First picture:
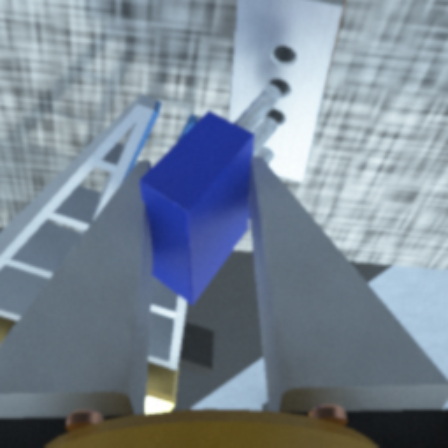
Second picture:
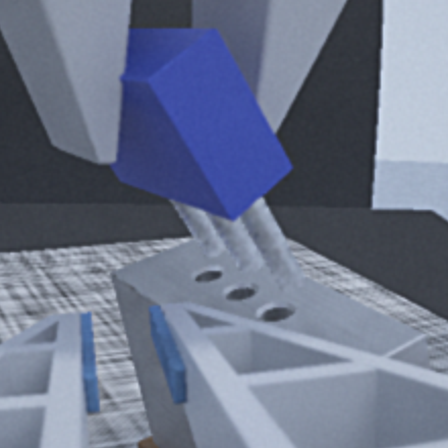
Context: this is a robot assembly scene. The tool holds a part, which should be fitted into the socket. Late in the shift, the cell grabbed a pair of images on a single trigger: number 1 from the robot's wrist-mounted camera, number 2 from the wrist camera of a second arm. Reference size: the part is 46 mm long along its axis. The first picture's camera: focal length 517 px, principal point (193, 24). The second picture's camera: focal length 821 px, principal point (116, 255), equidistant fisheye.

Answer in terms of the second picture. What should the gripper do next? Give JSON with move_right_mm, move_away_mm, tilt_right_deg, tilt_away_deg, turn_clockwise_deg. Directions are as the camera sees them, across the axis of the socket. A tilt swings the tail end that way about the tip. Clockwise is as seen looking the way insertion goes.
{"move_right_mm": -3.1, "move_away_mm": 6.0, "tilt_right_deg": 17, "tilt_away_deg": 10, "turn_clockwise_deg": 3}
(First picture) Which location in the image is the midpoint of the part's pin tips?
(270, 123)
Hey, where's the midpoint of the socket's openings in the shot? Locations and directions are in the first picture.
(278, 88)
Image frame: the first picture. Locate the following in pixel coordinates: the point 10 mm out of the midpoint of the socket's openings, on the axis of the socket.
(272, 112)
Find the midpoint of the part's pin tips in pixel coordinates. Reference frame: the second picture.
(252, 264)
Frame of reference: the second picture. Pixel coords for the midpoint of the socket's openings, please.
(240, 291)
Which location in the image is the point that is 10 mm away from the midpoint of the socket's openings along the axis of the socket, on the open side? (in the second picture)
(231, 243)
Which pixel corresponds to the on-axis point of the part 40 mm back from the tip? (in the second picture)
(141, 82)
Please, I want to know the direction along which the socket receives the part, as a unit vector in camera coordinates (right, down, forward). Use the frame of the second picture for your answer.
[0.22, 0.90, 0.37]
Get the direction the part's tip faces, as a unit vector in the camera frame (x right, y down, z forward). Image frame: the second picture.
[0.51, 0.73, 0.46]
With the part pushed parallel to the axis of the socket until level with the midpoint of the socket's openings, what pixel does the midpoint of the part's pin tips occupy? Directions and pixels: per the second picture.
(258, 302)
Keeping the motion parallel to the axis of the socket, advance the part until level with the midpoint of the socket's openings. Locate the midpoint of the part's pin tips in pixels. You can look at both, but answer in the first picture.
(275, 104)
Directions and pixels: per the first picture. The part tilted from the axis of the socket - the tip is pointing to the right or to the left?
Right
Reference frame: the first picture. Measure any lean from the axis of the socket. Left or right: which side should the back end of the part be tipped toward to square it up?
Right
